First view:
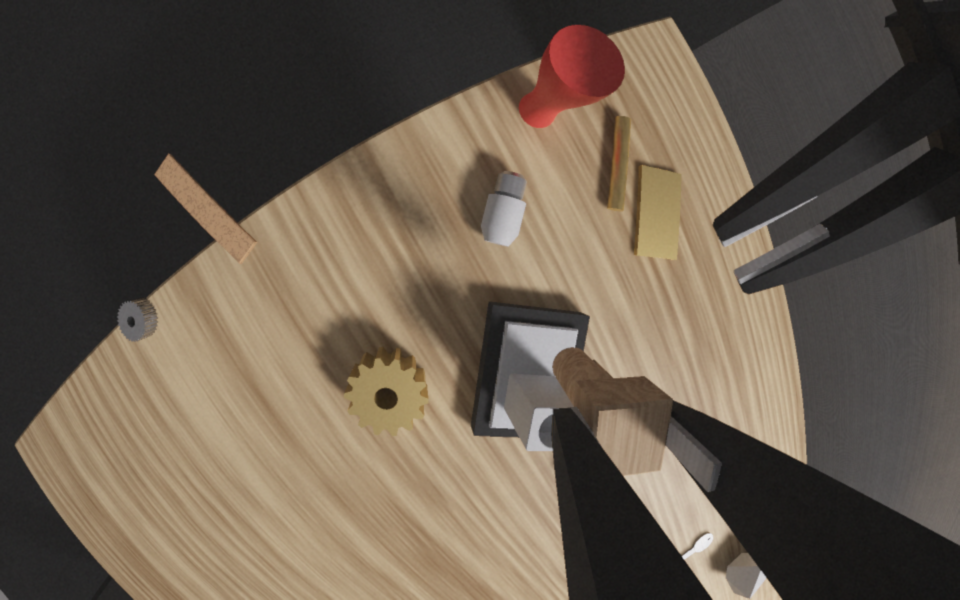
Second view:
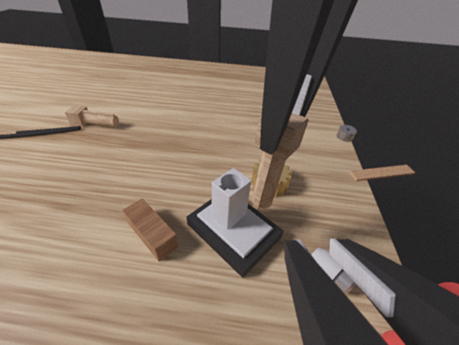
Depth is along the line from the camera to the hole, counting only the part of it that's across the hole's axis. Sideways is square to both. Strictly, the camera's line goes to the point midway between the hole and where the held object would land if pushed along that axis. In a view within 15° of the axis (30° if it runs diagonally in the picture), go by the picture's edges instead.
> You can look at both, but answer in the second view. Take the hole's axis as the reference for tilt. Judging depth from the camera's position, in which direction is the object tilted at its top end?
Away from the camera's position
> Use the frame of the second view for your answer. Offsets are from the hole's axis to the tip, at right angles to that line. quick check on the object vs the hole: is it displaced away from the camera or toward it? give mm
toward the camera, 17.3 mm
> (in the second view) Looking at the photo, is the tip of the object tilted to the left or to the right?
To the left.
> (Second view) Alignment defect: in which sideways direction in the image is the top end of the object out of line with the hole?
Right
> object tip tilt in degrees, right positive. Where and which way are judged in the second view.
-4
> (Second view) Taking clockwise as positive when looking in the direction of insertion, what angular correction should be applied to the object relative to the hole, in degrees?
9°
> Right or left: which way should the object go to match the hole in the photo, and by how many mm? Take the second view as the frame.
Left, 25.7 mm
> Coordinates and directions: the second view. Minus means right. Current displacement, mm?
-25.7 mm
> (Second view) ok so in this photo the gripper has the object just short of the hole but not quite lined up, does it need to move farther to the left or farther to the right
farther to the left
